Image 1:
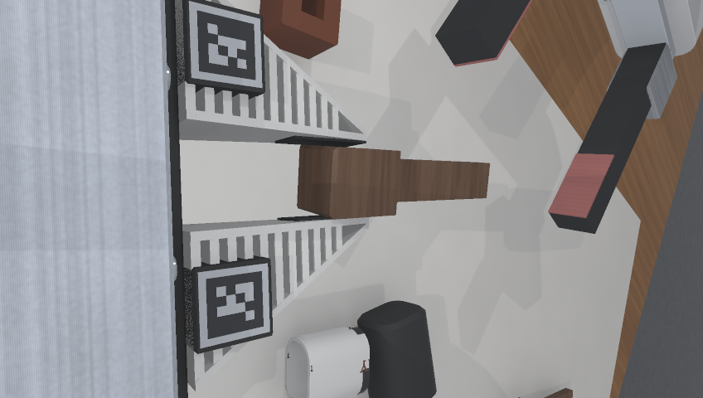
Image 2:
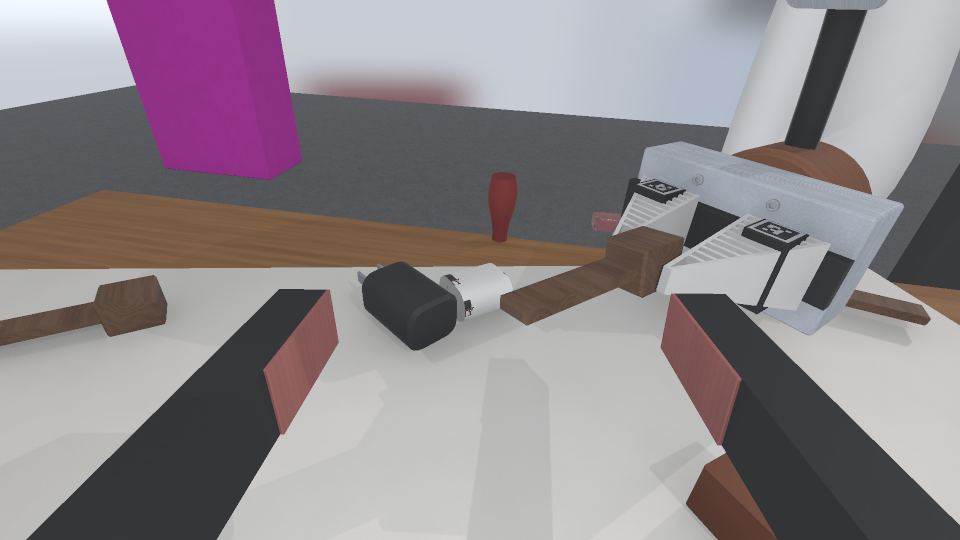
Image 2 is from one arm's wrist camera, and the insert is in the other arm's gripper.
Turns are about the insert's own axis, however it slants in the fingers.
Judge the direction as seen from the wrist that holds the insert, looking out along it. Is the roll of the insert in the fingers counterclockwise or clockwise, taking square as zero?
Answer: Clockwise
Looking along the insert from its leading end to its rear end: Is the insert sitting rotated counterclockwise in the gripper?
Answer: Yes
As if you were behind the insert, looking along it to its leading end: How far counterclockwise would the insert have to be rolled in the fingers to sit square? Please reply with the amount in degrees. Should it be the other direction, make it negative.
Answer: +9
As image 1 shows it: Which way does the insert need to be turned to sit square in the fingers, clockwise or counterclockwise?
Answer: Counterclockwise
